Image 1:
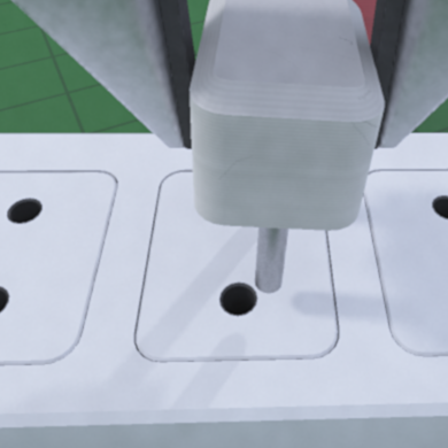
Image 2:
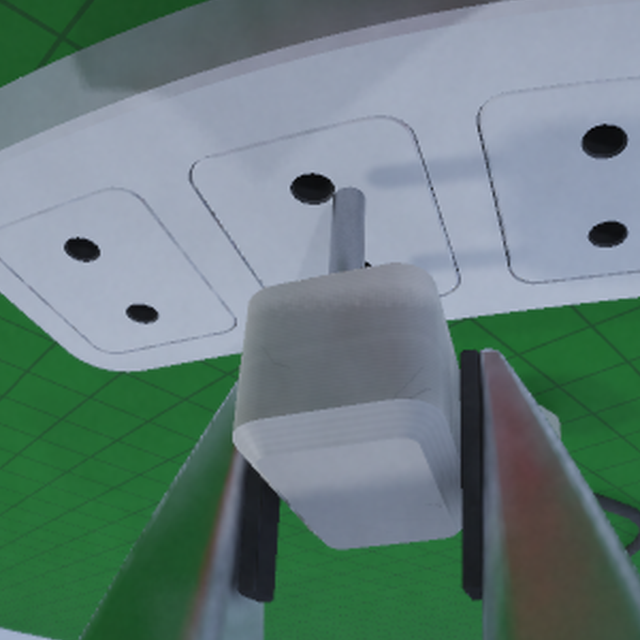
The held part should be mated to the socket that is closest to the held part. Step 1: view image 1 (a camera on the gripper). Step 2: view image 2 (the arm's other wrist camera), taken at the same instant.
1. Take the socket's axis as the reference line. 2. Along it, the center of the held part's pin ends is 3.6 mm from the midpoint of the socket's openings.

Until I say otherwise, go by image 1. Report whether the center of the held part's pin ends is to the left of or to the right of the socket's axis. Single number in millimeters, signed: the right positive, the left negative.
5.1

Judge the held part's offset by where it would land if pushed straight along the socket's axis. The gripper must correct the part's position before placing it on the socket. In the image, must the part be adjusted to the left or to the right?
To the left

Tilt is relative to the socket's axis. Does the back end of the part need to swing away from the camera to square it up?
No

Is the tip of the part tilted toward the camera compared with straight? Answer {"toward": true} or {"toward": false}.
{"toward": true}

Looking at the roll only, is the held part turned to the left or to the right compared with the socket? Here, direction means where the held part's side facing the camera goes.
left

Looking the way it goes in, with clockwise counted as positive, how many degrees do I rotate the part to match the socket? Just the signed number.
-2

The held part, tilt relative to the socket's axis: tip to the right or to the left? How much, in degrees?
left, 3°

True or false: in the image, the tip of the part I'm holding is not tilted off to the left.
False

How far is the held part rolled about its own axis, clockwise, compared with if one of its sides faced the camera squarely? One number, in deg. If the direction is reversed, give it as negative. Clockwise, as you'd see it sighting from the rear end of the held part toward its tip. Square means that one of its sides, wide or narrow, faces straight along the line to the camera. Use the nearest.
-3
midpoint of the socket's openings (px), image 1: (239,250)
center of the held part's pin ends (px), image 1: (269,237)
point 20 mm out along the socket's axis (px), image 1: (236,171)
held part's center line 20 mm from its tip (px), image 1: (277,148)
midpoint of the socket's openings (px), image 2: (334,232)
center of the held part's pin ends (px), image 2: (367,245)
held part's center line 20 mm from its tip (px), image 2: (366,357)
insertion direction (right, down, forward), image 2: [-0.02, -0.91, 0.41]
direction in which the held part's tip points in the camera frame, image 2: [-0.05, -0.88, 0.48]
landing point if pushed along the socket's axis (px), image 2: (367,226)
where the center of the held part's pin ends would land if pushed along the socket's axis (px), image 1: (268,250)

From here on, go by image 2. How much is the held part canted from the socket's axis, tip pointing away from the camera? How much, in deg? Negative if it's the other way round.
5
